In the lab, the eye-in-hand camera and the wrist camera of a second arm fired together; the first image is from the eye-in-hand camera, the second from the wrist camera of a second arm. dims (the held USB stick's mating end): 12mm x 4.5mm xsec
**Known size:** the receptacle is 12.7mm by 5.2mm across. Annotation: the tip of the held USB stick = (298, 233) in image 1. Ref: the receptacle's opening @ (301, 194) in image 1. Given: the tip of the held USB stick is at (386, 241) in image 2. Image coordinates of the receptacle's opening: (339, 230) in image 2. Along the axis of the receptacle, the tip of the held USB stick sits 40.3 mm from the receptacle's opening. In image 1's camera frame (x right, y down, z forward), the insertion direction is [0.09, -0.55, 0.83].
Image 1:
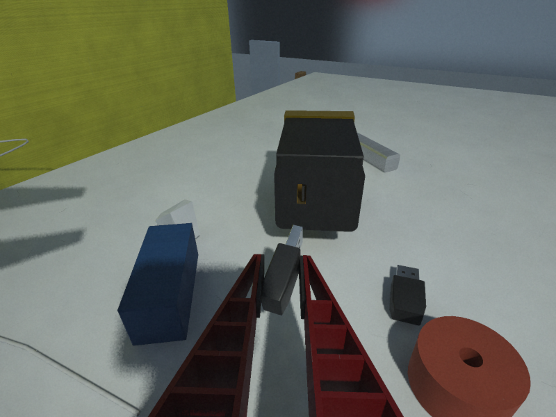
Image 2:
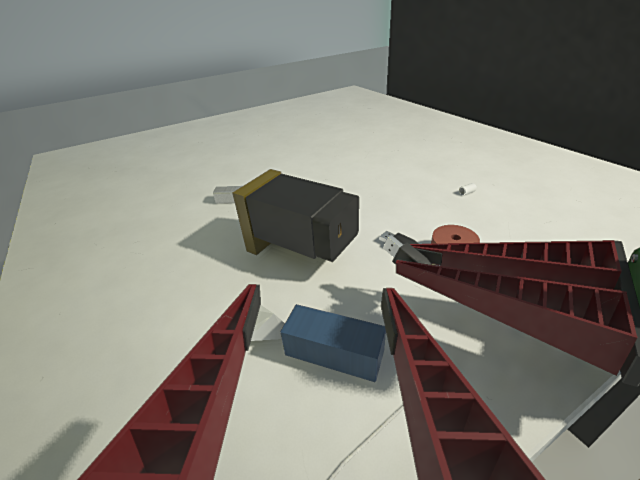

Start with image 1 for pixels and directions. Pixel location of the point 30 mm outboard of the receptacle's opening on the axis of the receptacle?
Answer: (298, 225)

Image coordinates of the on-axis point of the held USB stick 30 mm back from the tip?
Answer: (276, 292)

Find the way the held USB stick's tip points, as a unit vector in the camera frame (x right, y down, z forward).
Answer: [0.32, -0.75, 0.58]

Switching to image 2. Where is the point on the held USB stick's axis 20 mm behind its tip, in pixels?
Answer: (407, 259)

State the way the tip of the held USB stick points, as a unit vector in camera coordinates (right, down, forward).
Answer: [-0.67, -0.63, 0.40]

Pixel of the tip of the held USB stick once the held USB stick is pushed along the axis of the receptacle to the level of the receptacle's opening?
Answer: (339, 226)

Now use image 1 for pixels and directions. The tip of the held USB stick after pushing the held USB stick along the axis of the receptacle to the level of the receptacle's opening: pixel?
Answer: (301, 189)

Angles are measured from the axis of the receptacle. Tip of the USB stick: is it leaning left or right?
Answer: Right.

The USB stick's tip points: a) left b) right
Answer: b

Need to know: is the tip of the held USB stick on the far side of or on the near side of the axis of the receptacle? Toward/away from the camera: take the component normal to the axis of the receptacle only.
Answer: Near side

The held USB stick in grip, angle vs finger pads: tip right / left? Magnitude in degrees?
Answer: Right, 17 deg

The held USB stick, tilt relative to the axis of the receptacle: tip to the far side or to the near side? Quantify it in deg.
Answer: Near side, 18 deg

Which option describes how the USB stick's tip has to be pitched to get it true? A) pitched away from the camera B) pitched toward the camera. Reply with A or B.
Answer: A

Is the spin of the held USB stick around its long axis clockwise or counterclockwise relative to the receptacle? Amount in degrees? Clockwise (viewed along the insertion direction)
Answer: Clockwise, 2 deg
